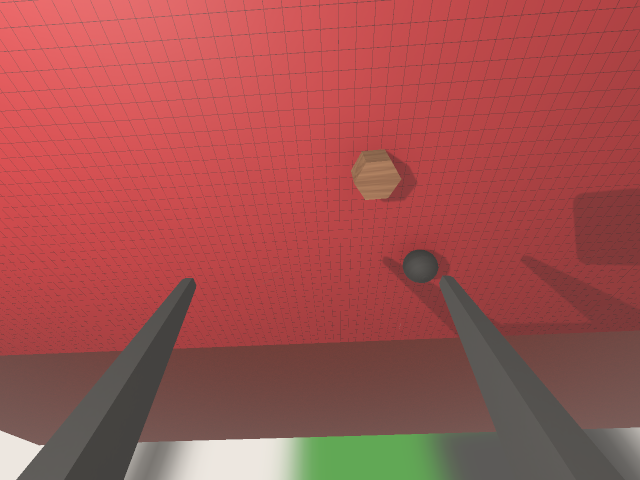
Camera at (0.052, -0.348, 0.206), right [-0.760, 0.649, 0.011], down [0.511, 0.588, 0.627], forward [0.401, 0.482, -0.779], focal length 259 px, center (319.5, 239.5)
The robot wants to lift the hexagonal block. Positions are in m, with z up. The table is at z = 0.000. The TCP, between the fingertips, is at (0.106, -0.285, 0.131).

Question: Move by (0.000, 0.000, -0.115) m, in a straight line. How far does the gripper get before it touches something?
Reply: About 0.109 m
